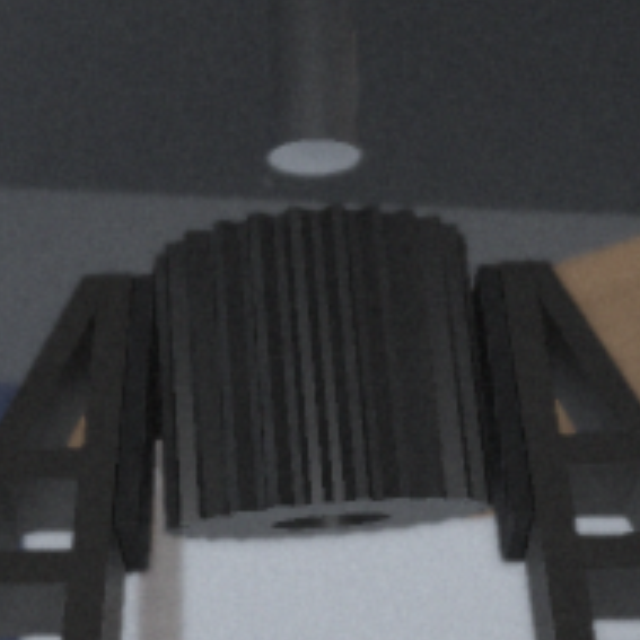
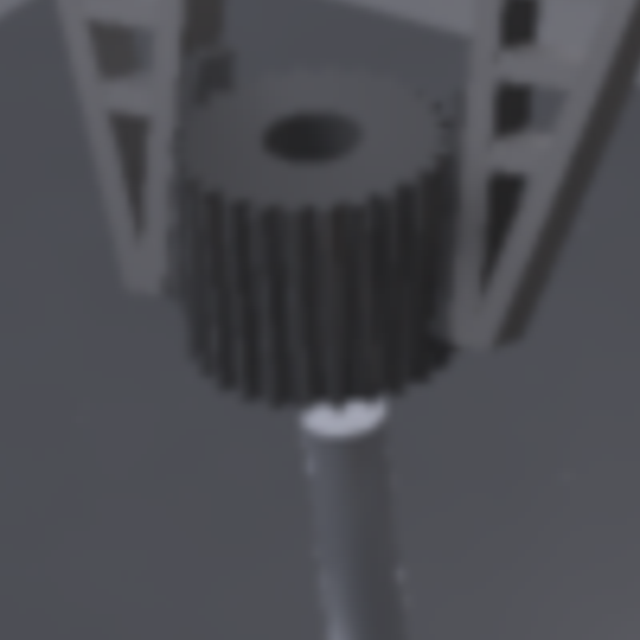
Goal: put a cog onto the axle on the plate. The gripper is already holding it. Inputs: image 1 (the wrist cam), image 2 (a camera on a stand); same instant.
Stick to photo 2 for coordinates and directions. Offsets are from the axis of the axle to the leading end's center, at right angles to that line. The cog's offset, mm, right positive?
-1 mm

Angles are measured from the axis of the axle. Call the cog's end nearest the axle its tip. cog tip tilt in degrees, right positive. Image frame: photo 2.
-2

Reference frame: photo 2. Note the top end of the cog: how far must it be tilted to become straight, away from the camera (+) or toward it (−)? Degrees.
2°

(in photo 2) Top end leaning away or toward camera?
toward
